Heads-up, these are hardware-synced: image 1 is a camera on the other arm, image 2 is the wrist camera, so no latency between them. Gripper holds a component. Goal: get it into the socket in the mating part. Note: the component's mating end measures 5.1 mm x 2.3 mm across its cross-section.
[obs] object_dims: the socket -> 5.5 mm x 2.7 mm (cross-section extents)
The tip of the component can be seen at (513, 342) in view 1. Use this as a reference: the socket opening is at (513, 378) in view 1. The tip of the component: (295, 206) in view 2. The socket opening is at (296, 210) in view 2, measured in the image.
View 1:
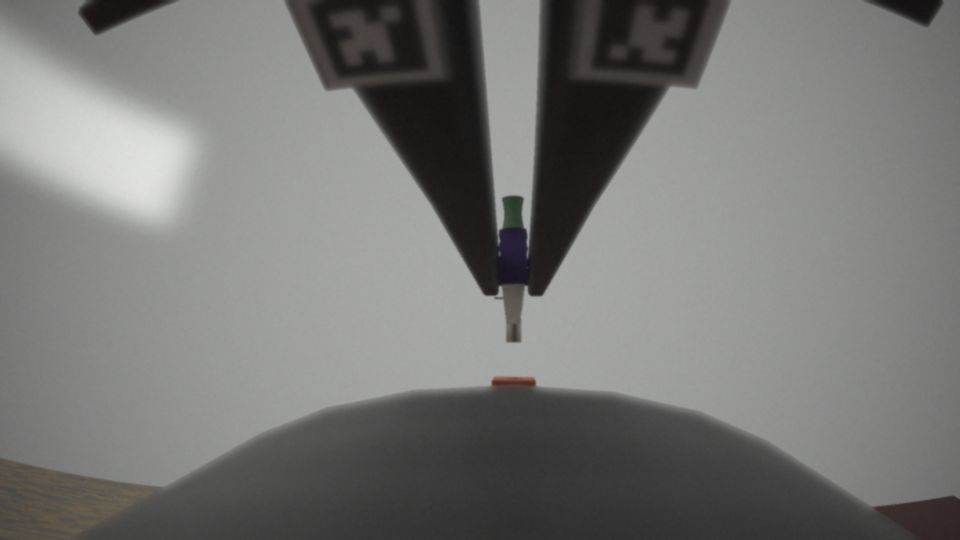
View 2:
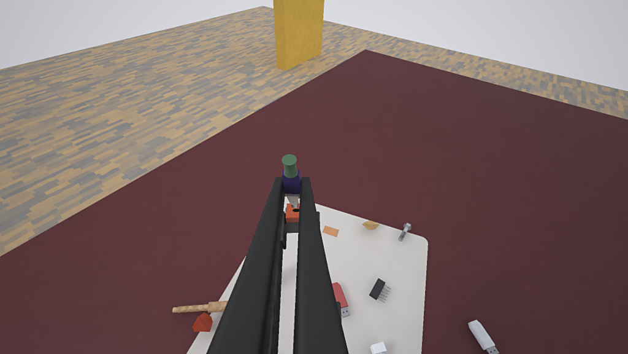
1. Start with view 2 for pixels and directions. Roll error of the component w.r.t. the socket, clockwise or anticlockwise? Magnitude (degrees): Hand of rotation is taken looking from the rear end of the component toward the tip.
Hard to tell from this view: probably between 21° clockwise and 15° anticlockwise. A closer look or another angle would help.
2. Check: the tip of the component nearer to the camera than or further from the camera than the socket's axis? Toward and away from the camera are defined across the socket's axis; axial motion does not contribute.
nearer
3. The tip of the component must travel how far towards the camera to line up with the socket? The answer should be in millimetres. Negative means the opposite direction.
-3.6
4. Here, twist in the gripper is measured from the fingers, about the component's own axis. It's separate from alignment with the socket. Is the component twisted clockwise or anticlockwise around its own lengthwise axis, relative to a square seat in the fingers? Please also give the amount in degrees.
Hard to tell from this view: probably between 32° clockwise and 4° anticlockwise. A closer look or another angle would help.
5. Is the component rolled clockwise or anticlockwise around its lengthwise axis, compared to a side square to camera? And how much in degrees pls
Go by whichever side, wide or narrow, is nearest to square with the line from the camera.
Hard to tell from this view: somewhere between 19° clockwise and 17° anticlockwise. A closer look or another angle would help.
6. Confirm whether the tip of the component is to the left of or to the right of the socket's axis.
left
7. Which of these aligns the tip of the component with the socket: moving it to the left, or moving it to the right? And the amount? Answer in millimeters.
right, 0.7 mm
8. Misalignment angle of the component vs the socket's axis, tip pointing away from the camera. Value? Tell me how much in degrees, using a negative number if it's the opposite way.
-1
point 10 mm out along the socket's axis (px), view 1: (514, 347)
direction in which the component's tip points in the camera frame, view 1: [-0.01, 0.99, -0.15]
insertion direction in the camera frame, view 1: [-0.01, 0.99, -0.14]
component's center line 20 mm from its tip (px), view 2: (292, 189)
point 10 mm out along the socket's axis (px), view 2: (295, 203)
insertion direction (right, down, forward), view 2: [0.01, 0.58, 0.81]
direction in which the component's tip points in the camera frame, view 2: [0.01, 0.59, 0.81]
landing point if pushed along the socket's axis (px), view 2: (295, 215)
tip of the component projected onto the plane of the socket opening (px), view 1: (513, 379)
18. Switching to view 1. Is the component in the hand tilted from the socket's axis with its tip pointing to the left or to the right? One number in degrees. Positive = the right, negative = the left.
0
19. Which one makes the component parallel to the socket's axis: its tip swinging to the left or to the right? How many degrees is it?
0°
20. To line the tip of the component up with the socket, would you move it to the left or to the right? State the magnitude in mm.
right, 0.2 mm
